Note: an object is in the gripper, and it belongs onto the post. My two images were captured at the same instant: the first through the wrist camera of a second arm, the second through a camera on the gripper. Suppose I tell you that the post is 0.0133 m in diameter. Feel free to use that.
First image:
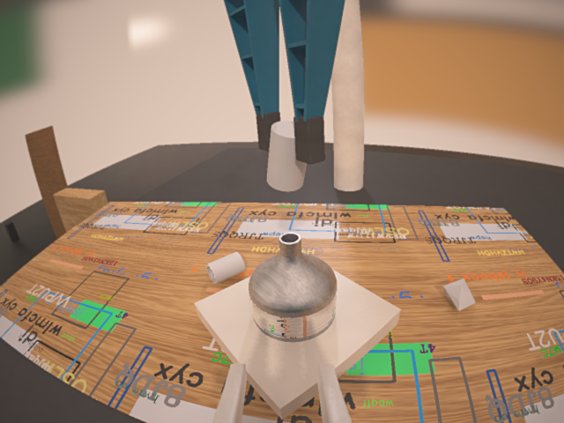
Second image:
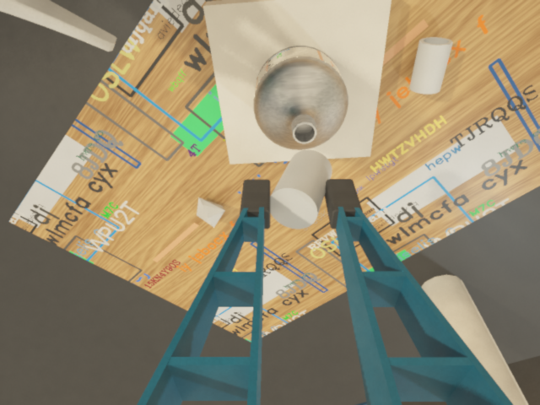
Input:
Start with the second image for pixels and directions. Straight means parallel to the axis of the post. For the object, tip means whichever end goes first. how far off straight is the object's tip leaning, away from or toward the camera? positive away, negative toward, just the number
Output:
+4°
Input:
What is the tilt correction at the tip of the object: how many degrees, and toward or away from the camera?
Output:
4° toward the camera
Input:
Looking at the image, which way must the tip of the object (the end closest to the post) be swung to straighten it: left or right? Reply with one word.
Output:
left
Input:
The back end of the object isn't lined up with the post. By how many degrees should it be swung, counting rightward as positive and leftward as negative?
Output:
+18°
